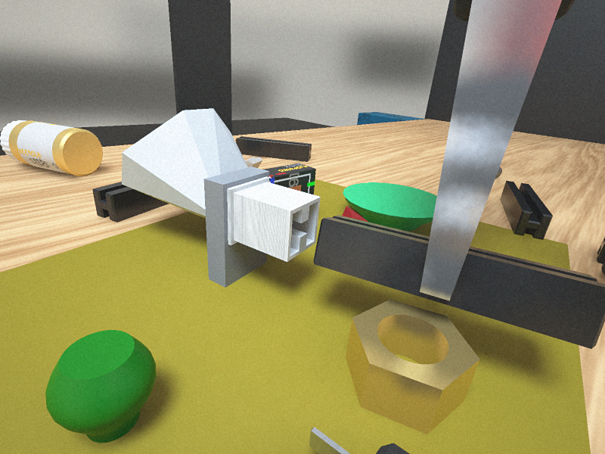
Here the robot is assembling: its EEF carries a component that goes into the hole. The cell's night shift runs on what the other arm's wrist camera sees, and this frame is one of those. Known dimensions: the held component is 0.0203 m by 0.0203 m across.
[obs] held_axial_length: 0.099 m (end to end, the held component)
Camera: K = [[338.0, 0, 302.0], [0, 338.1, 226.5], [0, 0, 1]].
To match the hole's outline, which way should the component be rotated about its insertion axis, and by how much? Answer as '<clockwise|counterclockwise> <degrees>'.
counterclockwise 15
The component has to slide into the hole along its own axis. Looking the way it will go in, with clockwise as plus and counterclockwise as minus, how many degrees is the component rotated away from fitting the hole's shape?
+15°
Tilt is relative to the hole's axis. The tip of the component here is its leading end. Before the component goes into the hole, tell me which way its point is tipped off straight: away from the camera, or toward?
Toward
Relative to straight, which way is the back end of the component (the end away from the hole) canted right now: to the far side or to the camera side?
Far side
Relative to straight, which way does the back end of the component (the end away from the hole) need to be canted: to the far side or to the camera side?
Camera side
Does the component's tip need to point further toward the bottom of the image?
No
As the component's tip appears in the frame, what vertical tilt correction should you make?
Tip tilted up
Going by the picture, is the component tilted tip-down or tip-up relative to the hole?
tip-down
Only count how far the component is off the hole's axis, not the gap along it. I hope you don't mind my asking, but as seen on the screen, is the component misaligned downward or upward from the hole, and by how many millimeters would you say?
Downward, 1.1 mm
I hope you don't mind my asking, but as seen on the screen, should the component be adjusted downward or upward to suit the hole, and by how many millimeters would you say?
Upward, 1.1 mm
